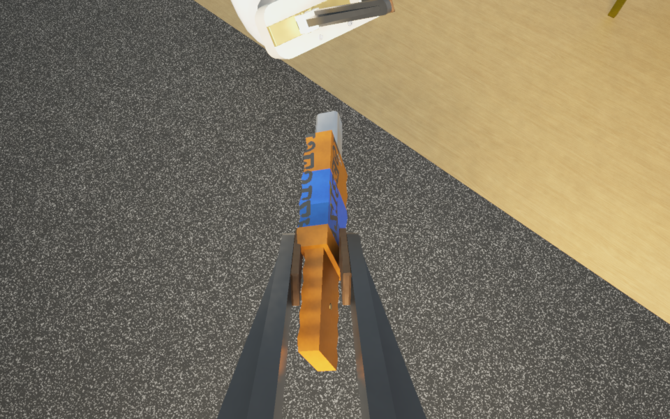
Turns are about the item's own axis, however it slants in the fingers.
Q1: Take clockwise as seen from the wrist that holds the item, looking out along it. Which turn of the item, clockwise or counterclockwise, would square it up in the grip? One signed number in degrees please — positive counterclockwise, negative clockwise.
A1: -16
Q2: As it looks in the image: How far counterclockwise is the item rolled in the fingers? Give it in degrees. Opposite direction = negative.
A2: 16
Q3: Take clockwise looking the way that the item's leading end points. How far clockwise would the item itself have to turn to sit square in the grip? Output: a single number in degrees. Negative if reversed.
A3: 16
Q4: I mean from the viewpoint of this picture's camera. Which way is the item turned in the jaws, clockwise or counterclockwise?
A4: Counterclockwise
